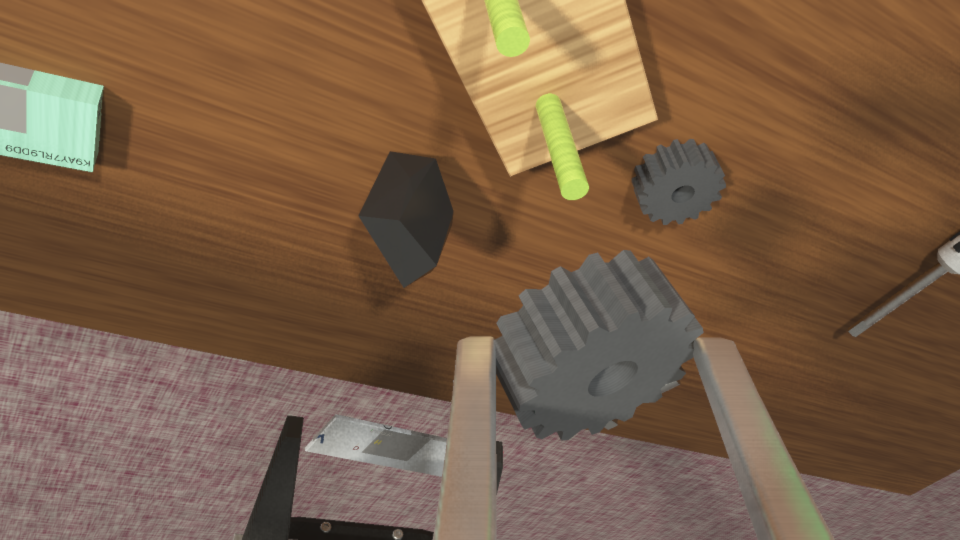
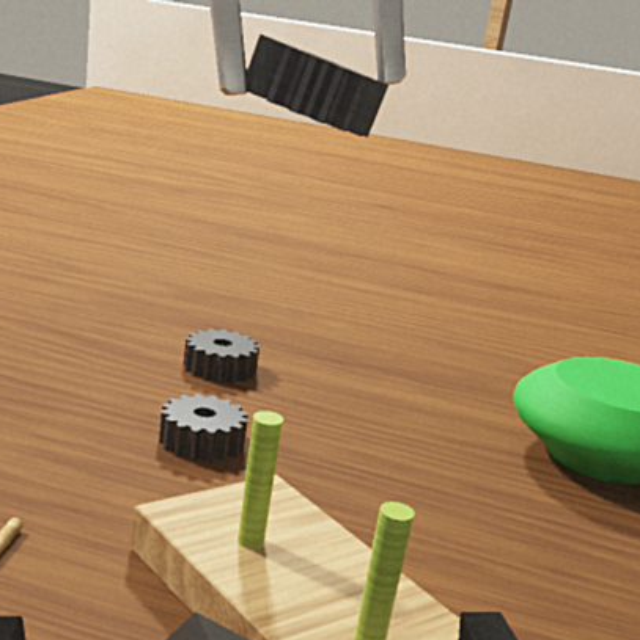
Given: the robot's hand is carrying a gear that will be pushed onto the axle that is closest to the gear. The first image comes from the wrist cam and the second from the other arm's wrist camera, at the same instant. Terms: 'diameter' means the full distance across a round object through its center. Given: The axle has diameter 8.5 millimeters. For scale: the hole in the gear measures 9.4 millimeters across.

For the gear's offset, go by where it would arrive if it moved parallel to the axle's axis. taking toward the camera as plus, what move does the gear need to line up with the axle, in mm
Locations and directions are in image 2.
-2.5 mm
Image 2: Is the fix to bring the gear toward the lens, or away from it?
Away from the lens, 2.5 mm.
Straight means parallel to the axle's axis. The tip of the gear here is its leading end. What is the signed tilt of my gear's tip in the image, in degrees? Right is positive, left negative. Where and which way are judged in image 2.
-13°
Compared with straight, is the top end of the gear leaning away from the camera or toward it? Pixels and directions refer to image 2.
Away
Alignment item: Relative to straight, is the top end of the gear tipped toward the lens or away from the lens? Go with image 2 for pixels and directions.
The top end is tipped 5° away from the lens.
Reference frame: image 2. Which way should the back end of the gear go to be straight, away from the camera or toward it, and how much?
Toward the camera, 5 degrees.
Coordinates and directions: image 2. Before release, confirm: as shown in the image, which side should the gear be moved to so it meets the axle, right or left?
Right
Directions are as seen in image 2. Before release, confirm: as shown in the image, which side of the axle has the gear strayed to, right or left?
Left
